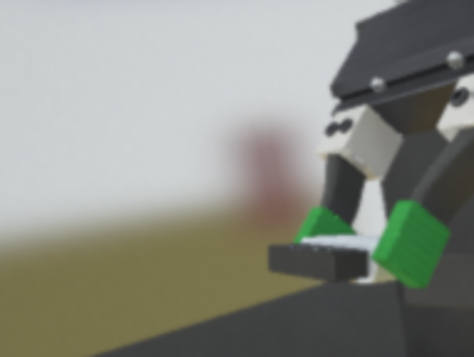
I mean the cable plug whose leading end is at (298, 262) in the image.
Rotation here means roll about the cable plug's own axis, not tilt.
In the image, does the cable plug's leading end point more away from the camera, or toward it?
toward
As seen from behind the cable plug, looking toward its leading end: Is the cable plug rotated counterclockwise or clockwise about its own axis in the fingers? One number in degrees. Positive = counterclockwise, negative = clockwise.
3
